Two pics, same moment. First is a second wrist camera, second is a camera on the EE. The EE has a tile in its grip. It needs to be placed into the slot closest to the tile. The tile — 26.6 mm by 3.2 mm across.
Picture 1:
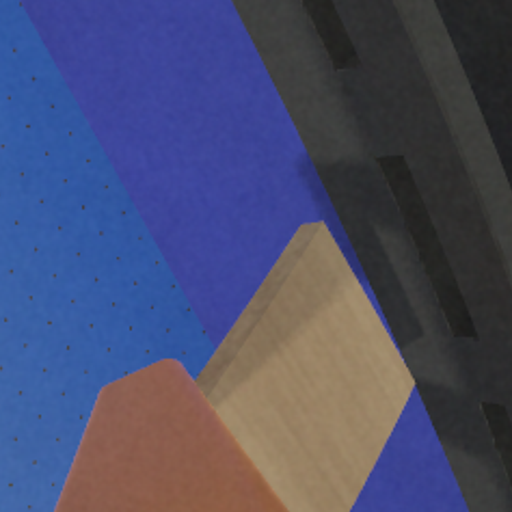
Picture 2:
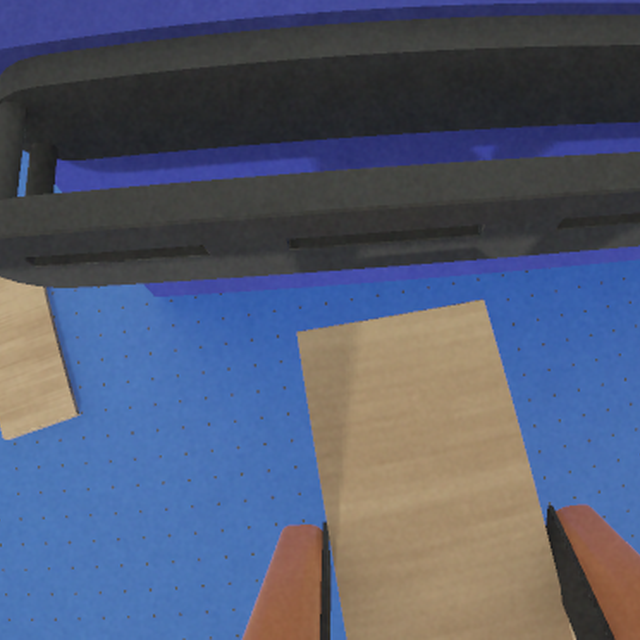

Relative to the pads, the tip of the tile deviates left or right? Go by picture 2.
left
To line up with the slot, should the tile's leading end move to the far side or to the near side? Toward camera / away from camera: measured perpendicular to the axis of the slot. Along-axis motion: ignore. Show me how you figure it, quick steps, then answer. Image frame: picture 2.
Picture 2: tip at (391, 320), slot at (386, 237)
Picture 1: tip at (362, 306), slot at (430, 252)
Let g be the gap along the axis, d the offset away from picture 2's camera, and s the offset to the right in picture 2
s ≈ -0.4 mm
In picture 2 it looks 11.6 mm out along the axis: 0.94 g + 0.35 d = 11.6
In picture 1 it looks -1.6 mm across the axis (right is positive): -0.54 d + 0.84 s = -1.6
Solving: g = 11.5 mm, d = 2.3 mm
Answer: near side
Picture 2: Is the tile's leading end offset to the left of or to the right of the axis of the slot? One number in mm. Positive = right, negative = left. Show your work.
Tip at (391, 320), slot at (386, 237)
Gap along the axis ≈ 11.4 mm
Pushed straight in, it lands at (383, 243)
Its miss has a component of 3.0 px left
Scale that way ≈ 6.95 px/mm
Offset = 3.0 / 6.95 = 0.4 mm
Answer: -0.4
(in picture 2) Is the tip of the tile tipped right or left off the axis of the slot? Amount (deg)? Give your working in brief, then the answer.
Tip at (391, 320)
30 mm back along its center line: (436, 529)
If it were straight, that would be at (409, 535)
The difference has a component of 26.5 px right
At about 7.74 px/mm, that's 26.5 / 7.74 = 3.4 mm
Its tail end leans asin(3.4 / 30) = 7° that way, so its tip points left
Answer: left, 7°
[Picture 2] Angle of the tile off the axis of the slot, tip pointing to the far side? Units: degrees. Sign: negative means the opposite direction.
11
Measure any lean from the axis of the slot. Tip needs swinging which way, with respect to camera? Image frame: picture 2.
Toward the camera.
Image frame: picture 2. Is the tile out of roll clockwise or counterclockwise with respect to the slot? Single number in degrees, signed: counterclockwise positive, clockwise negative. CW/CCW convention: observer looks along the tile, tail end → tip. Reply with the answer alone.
0
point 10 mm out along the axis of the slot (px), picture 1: (385, 302)
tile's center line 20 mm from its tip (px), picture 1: (287, 436)
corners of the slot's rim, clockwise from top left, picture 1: (375, 158), (402, 156), (478, 339), (452, 336)
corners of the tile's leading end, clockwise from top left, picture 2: (296, 331), (483, 298), (480, 308), (298, 340)
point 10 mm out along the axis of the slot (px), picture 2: (392, 305)
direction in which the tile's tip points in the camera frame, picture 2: [-0.16, -0.82, 0.54]
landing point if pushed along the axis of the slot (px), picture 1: (414, 250)
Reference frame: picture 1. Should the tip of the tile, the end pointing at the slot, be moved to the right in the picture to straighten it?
Yes
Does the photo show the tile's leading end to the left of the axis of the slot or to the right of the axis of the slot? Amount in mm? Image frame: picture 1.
left, 1.6 mm
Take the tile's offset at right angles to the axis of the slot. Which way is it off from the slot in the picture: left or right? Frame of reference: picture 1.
Left
